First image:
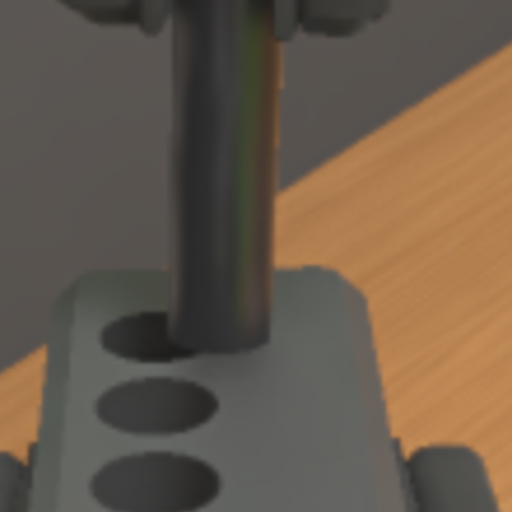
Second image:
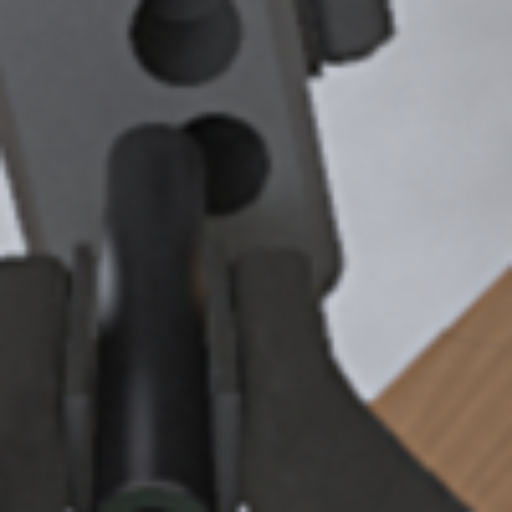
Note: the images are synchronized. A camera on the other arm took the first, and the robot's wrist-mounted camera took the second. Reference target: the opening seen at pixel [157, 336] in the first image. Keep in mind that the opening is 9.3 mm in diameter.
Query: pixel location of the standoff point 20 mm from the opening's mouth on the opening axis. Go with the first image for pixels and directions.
(151, 96)

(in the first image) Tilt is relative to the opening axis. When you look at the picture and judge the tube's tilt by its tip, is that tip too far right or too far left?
The tip is too far left.

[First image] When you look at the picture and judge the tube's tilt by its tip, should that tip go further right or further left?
The tip should go further right.

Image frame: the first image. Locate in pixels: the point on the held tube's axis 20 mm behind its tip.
(226, 84)

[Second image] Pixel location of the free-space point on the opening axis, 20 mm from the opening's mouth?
(223, 254)

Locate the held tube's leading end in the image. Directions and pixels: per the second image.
(154, 166)

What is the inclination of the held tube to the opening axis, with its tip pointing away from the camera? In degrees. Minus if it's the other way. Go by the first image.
-7

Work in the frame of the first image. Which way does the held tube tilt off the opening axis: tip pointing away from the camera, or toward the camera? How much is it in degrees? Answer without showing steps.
Toward, 7°

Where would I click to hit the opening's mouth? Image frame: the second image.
(215, 165)

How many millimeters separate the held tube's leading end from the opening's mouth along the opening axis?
0.6 mm

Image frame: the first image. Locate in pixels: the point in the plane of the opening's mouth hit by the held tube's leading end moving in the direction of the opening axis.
(219, 342)

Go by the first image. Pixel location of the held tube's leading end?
(219, 335)

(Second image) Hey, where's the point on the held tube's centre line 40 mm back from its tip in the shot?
(153, 426)

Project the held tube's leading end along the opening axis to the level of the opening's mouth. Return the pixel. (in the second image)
(154, 163)

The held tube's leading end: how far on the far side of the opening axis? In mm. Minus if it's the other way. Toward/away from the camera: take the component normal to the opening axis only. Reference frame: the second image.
-0.5

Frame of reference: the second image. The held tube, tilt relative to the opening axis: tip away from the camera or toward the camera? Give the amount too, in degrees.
Toward, 7°

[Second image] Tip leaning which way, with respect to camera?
Toward the camera.

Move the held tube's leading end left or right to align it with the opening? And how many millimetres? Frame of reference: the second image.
Right, 5.0 mm

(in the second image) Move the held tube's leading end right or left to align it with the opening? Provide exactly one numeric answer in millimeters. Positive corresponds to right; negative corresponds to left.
5.0
